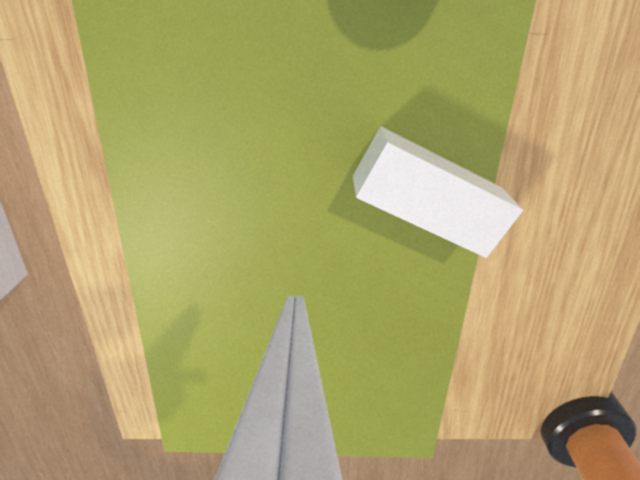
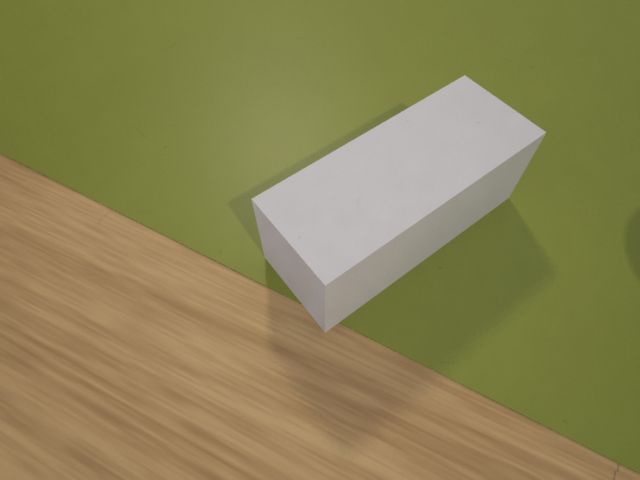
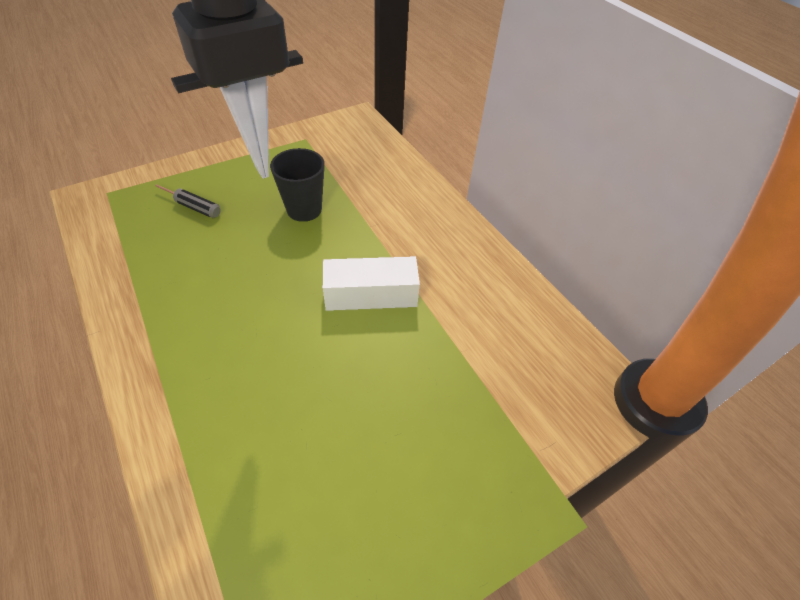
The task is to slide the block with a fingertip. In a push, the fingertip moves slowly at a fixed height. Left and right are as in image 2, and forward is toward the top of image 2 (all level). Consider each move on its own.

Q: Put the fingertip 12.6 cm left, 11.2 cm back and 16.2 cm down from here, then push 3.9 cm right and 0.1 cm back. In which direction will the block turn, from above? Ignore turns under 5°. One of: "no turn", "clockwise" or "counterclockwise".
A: counterclockwise

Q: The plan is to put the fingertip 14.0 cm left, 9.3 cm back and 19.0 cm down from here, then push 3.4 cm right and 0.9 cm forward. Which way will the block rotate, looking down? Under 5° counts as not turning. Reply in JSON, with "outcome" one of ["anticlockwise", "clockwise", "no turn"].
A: {"outcome": "no turn"}

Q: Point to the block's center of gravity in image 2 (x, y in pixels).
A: (398, 198)

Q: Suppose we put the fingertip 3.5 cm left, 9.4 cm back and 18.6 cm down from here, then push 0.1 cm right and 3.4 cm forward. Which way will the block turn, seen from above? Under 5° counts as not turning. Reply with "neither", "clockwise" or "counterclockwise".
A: counterclockwise

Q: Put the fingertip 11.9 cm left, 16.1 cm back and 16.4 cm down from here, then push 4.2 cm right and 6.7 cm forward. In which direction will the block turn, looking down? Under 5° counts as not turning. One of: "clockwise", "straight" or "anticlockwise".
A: straight

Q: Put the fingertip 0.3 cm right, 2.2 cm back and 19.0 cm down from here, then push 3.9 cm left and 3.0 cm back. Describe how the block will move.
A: It slides along with almost no turn.

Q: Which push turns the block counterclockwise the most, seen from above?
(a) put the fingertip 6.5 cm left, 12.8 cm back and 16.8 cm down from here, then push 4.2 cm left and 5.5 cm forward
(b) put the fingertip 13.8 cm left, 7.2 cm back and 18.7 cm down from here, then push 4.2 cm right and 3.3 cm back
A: (b)

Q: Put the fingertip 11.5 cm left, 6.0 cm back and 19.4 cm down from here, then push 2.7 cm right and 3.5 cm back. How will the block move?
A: It slides, and turns counterclockwise by about 30° (seen from above).

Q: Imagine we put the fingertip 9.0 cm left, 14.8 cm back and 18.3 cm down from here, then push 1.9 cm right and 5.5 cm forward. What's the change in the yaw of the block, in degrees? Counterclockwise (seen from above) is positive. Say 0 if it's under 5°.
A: -16

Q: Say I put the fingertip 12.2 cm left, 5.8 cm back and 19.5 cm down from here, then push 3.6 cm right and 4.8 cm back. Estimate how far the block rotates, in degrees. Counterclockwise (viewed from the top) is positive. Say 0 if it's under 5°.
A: 35

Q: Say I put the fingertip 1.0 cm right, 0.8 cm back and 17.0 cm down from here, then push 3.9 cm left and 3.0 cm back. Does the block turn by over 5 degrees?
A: No.

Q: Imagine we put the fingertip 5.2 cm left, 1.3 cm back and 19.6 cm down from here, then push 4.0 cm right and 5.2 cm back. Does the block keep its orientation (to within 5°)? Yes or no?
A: No

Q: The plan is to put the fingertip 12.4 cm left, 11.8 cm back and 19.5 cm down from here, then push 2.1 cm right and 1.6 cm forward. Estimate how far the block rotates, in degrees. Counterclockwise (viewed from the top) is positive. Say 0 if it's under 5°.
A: 0
